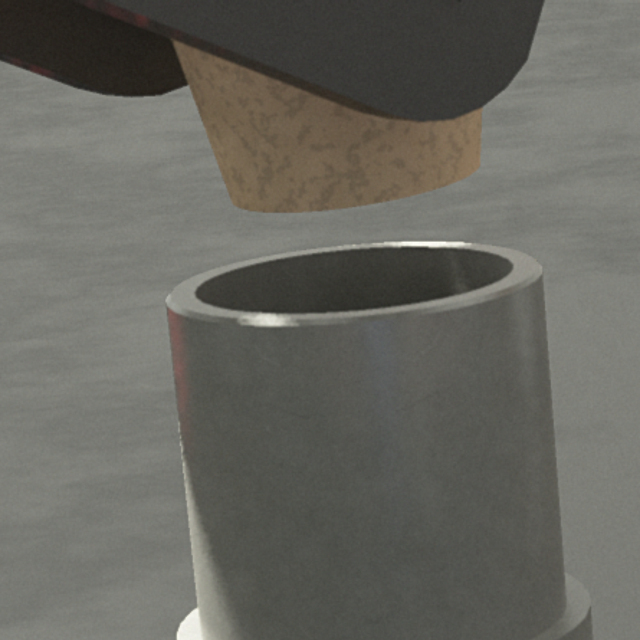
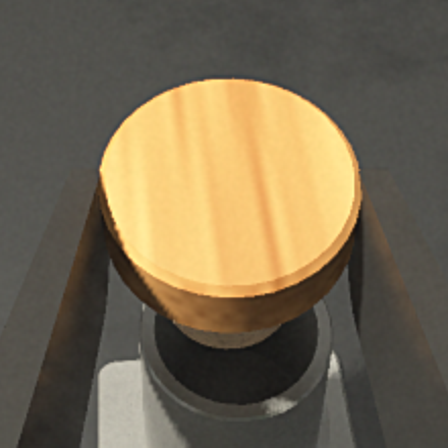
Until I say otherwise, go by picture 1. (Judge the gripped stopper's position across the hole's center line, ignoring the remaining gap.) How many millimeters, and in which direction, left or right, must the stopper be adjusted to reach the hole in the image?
0.8 mm, left

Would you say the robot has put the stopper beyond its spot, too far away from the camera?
Yes

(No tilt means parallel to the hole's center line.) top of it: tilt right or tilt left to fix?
right

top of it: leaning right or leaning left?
left

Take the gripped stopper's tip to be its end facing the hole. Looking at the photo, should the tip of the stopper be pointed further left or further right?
It should be pointed further left.

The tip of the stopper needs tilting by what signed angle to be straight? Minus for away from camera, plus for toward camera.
+1.8°

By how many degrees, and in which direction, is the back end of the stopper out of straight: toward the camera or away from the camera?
1.8°, toward the camera

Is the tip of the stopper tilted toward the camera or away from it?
away
